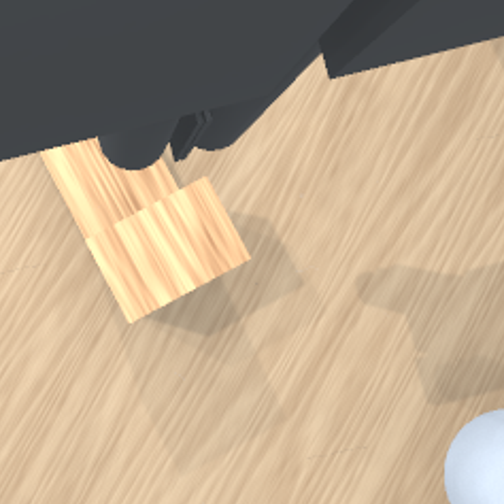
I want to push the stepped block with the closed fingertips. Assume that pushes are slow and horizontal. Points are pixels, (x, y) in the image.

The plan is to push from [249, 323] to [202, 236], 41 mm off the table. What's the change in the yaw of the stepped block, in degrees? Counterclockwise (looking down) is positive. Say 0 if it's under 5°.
14
